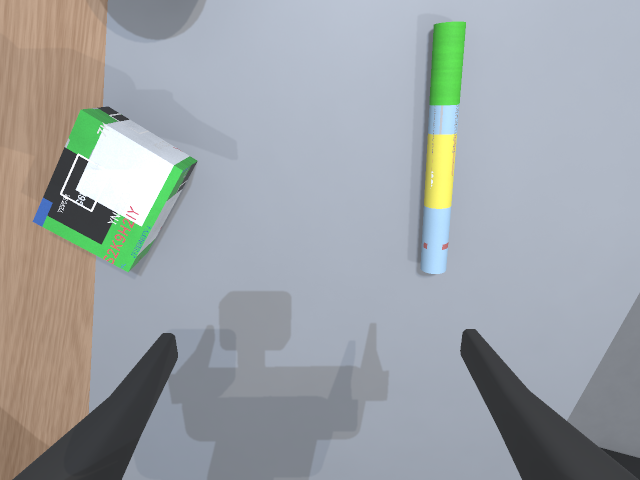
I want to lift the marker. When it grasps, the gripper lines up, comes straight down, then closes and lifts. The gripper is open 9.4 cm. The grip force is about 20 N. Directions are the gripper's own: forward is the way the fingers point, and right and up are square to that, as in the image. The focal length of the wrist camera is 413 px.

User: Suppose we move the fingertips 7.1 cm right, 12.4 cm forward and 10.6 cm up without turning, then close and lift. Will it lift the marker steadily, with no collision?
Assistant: Yes

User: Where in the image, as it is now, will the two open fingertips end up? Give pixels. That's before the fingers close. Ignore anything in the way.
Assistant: (361, 29) and (541, 28)

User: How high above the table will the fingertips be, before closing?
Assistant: 0.8 cm
